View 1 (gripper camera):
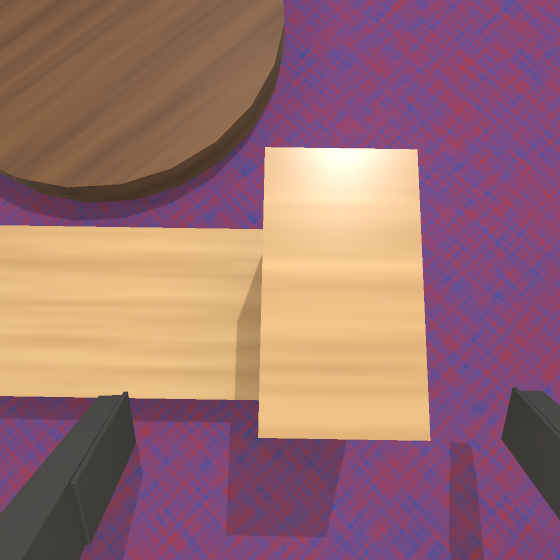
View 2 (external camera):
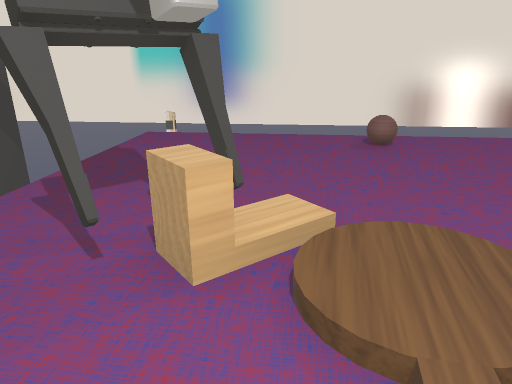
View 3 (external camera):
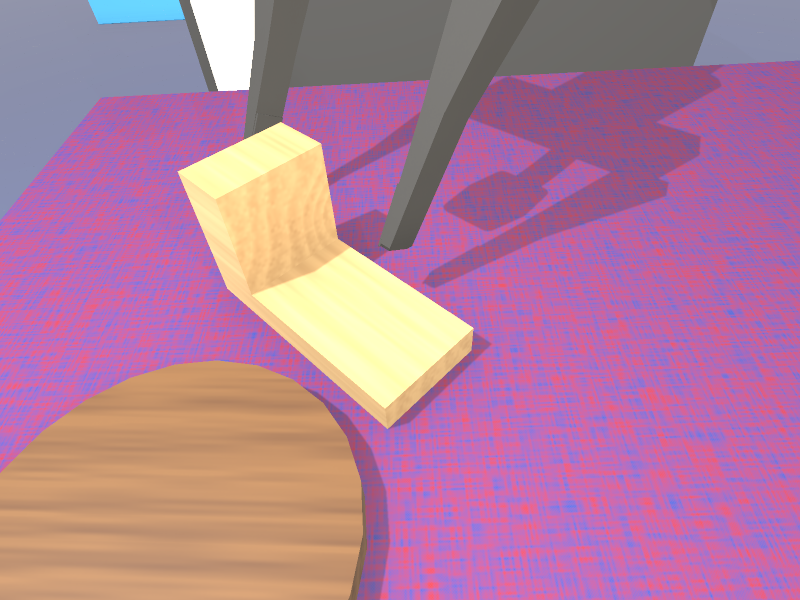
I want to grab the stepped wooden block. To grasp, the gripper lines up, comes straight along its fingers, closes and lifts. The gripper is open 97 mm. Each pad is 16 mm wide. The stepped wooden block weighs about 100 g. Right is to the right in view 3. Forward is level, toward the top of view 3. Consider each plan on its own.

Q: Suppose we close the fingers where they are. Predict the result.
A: It's held firmly, and lifts cleanly.

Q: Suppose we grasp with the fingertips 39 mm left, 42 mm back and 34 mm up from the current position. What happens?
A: It's held firmly, and lifts cleanly.

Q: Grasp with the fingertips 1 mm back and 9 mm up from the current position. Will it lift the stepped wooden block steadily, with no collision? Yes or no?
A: Yes

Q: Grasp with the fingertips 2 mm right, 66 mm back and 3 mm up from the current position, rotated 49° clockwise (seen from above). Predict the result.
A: A finger hits the stepped wooden block on the way in.

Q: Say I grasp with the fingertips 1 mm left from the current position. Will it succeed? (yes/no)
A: yes

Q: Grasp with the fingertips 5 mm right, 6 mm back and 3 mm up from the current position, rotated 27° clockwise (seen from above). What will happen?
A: A finger catches its edge, and pushes it aside.
